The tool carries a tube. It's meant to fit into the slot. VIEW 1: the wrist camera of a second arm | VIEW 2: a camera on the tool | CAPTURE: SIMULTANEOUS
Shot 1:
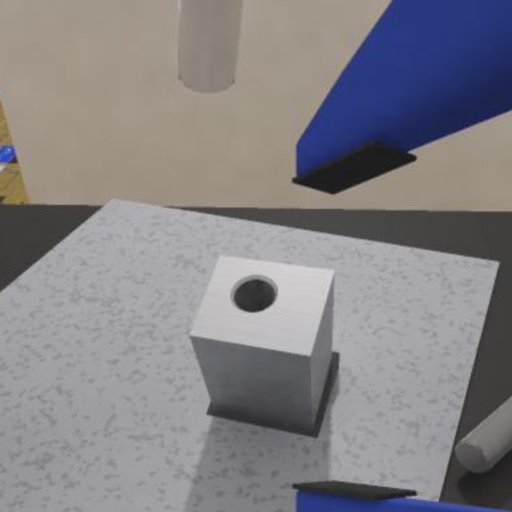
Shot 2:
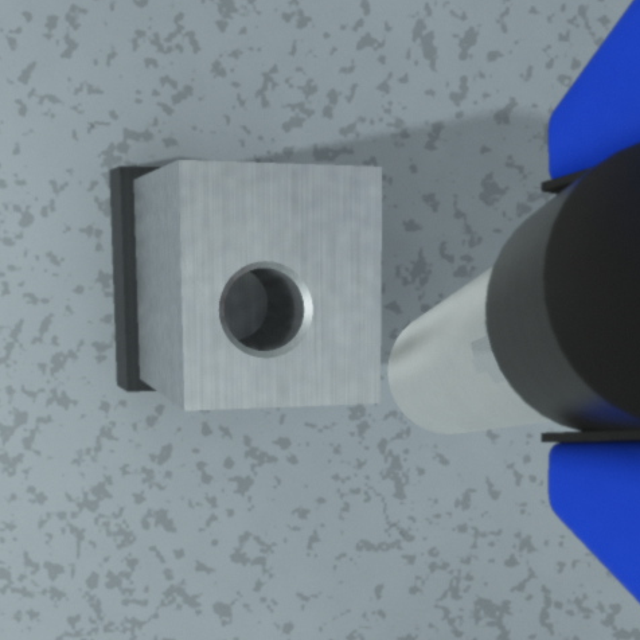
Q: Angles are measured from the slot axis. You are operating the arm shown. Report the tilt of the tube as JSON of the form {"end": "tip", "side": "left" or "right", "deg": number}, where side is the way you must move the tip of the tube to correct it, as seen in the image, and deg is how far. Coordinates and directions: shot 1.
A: {"end": "tip", "side": "right", "deg": 14}
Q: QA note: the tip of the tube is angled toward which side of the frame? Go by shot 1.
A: Left
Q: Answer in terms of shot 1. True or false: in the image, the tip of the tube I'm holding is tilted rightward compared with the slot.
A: False
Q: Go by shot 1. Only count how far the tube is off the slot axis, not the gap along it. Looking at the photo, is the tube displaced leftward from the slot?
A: Yes
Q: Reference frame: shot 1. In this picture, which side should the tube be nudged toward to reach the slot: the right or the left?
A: It should be nudged toward the right.
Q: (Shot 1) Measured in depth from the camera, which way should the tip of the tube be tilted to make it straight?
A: Away from the camera
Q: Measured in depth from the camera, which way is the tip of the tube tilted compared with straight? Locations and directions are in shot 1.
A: Toward the camera
